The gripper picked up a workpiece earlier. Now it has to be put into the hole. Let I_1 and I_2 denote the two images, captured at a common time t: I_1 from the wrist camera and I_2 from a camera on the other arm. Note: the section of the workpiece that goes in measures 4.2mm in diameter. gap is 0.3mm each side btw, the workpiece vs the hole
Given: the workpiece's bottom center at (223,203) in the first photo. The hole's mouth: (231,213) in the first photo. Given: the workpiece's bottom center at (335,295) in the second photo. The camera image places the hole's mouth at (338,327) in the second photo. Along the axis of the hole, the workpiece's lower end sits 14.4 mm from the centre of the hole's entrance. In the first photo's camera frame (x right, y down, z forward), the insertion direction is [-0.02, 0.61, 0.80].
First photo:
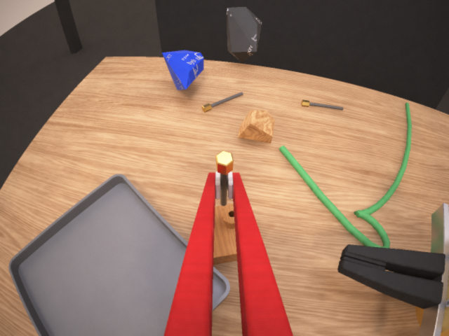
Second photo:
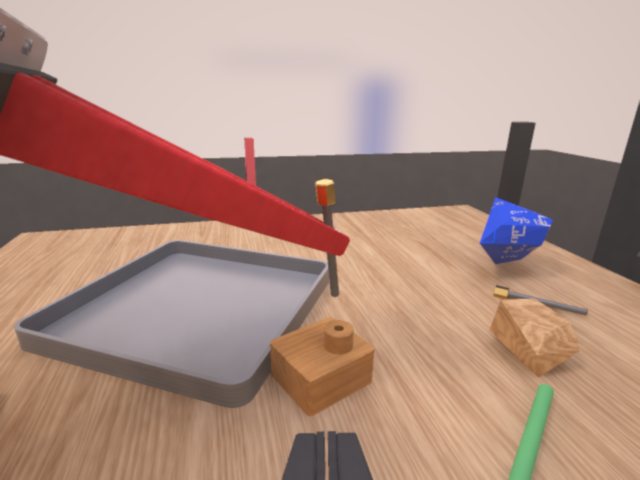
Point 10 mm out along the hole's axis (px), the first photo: (232,207)
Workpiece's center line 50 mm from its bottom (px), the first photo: (224,165)
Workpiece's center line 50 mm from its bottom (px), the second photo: (325,196)
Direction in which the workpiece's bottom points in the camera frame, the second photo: [0.10, 0.91, 0.41]
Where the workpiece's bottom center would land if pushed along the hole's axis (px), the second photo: (334,321)
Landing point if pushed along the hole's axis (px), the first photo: (223,213)
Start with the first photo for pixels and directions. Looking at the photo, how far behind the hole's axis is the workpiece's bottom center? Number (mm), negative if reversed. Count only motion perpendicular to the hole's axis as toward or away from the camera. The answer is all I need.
0.3
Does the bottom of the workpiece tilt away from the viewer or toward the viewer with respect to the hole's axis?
Away
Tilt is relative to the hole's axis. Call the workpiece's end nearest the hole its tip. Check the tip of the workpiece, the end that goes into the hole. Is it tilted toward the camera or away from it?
Away from it
